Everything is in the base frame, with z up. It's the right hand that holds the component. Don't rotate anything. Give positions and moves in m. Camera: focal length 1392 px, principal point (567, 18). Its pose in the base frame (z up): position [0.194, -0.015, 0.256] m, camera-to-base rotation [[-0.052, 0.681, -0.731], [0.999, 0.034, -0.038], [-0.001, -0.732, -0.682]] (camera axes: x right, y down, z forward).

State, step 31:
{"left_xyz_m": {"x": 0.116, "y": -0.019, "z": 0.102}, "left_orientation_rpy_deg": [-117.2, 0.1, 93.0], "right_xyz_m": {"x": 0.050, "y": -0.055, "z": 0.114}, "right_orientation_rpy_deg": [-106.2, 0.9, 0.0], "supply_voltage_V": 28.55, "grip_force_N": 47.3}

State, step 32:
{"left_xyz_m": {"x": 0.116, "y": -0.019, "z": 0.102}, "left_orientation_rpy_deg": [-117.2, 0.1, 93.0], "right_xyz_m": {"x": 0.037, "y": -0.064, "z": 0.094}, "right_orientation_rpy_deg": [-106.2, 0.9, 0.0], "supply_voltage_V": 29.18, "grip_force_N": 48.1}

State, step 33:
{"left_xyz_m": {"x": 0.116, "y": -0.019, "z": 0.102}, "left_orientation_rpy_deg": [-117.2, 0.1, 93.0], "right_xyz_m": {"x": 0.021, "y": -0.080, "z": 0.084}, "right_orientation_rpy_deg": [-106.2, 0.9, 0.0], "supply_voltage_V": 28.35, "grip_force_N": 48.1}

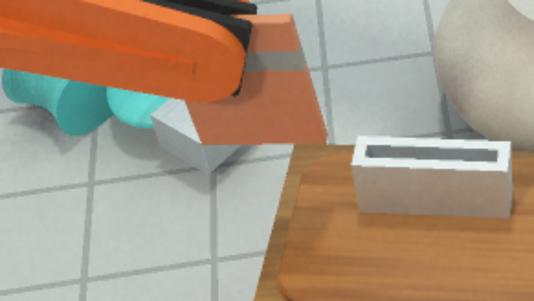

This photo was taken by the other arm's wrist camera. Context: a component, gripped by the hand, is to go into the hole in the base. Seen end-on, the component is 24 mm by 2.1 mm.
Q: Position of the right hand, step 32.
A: {"x": 0.037, "y": -0.064, "z": 0.094}
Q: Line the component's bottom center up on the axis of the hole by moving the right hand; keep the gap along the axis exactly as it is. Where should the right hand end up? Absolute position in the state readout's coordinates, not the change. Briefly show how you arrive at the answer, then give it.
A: Now at {"x": 0.021, "y": -0.080, "z": 0.084}
Move by {"x": 0.000, "y": 0.032, "z": 0.000}
x: 0.021 + 0.000 = 0.021
y: -0.080 + 0.032 = -0.048
z: 0.084 + 0.000 = 0.084
=> {"x": 0.021, "y": -0.048, "z": 0.084}
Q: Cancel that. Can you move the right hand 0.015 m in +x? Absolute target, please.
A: {"x": 0.036, "y": -0.080, "z": 0.084}
